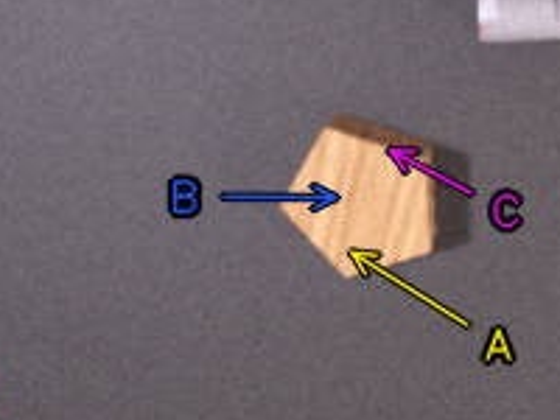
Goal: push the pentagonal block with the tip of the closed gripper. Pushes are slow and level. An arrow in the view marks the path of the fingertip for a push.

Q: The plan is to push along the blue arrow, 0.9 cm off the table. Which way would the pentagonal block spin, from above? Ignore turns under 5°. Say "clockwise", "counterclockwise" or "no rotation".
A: no rotation

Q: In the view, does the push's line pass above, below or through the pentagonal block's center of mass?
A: Through it

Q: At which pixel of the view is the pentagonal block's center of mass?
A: (366, 197)

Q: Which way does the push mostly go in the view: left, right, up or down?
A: right

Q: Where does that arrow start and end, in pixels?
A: From (223, 196) to (335, 197)
